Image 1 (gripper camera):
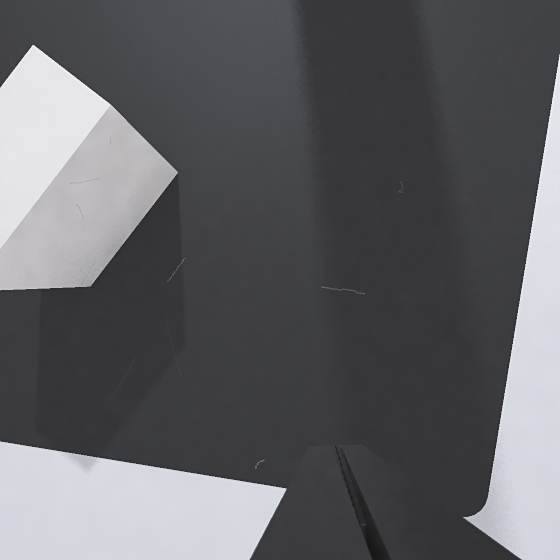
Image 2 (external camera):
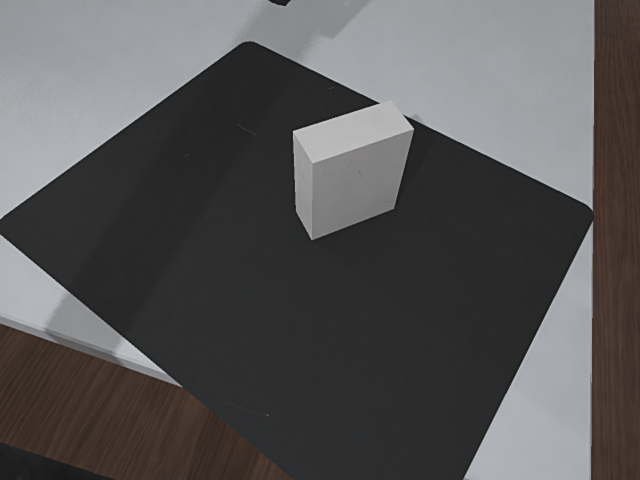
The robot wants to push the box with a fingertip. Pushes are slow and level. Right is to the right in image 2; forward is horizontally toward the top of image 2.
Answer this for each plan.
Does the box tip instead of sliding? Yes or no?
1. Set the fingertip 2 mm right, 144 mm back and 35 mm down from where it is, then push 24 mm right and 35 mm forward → No
